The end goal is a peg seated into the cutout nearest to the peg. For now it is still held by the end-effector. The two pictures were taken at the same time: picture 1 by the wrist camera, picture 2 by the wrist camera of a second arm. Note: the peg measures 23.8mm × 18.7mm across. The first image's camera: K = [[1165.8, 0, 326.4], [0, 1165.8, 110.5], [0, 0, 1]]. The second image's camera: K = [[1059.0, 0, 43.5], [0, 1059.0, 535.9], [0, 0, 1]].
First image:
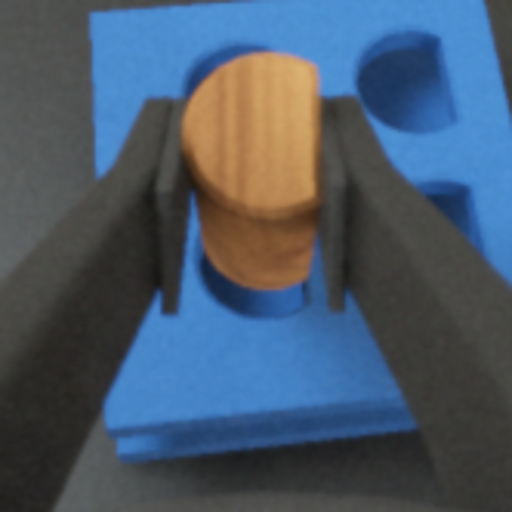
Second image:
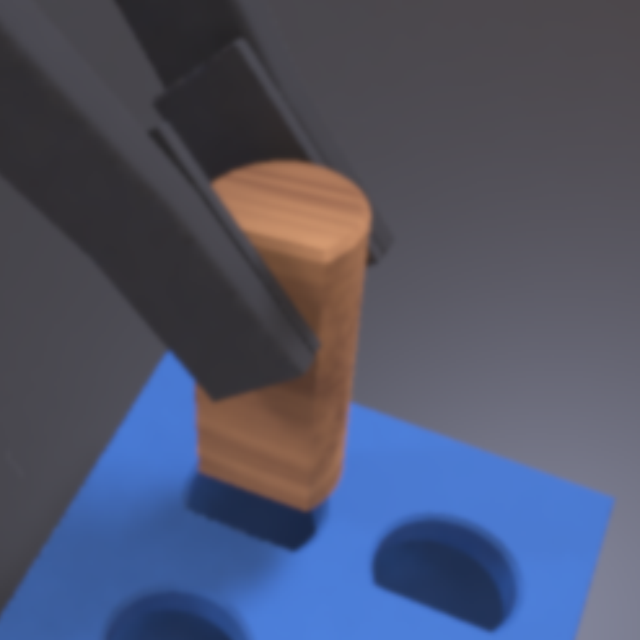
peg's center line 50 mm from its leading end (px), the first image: (270, 132)
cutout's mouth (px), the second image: (255, 499)
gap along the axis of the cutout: 10.9 mm
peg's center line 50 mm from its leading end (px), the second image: (276, 214)
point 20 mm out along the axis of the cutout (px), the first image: (264, 208)
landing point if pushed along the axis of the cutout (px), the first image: (267, 248)
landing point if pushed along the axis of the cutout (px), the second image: (259, 505)
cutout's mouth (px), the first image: (263, 253)
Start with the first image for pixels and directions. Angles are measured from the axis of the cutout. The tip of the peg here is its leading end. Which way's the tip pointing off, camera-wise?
Away from the camera.
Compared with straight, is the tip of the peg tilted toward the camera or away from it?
The tip is tilted 9° away from the camera.
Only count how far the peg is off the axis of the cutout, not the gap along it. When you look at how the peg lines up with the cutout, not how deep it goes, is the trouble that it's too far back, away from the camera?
Yes
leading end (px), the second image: (269, 467)
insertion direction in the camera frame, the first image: [-0.05, 0.49, 0.87]
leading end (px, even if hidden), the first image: (268, 224)
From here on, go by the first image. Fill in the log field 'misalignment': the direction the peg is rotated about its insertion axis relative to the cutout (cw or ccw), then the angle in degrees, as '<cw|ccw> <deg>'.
cw 5
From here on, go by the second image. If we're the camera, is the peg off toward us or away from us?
toward us
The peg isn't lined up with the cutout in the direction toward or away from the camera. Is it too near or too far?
Too near
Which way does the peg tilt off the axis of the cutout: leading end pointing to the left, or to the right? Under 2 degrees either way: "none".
right
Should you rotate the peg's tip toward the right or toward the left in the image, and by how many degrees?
Toward the left, 9°
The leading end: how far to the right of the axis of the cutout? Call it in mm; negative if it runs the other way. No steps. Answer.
+0.8
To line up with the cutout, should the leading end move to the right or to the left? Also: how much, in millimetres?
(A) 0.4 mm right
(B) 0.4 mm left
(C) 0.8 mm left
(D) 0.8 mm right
C
